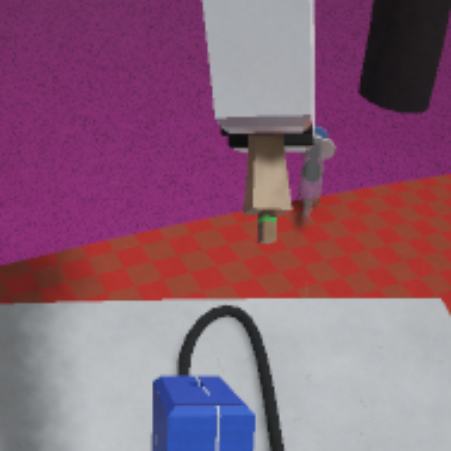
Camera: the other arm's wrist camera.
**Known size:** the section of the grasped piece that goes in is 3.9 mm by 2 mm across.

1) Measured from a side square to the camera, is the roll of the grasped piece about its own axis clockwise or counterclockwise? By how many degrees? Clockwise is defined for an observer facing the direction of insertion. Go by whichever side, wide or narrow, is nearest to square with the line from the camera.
Unclear from this view: somewhere between 22 deg clockwise and 23 deg counterclockwise. A closer look or another angle would help.

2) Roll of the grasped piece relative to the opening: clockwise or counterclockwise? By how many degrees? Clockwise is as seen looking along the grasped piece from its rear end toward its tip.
Hard to tell from this view: somewhere between 8 deg clockwise and 37 deg counterclockwise. I'd look again from closer, or from another side.

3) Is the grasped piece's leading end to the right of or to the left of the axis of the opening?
right

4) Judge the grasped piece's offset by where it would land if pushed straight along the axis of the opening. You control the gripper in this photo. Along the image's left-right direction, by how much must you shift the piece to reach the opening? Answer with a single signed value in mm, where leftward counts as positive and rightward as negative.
+11 mm

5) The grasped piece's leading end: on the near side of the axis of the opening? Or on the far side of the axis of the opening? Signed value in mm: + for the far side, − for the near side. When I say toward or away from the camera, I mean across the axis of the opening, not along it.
0

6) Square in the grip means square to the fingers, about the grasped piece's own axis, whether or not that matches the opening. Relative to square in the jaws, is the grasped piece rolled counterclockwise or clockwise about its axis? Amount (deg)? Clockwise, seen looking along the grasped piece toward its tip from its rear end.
Unclear from this view: probably between 12 deg clockwise and 34 deg counterclockwise. I'd look again from closer, or from another side.

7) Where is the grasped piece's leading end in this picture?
[267, 242]

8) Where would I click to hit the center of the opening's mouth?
[196, 384]

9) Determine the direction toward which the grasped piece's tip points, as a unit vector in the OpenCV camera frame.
[-0.01, 1.00, 0.07]

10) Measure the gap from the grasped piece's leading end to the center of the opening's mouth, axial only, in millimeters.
23 mm

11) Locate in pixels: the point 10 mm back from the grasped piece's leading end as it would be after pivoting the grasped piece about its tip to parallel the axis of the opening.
[267, 179]

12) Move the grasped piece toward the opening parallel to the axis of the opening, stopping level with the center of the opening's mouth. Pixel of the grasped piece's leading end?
[261, 387]

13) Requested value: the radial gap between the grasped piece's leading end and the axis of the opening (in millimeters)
11 mm
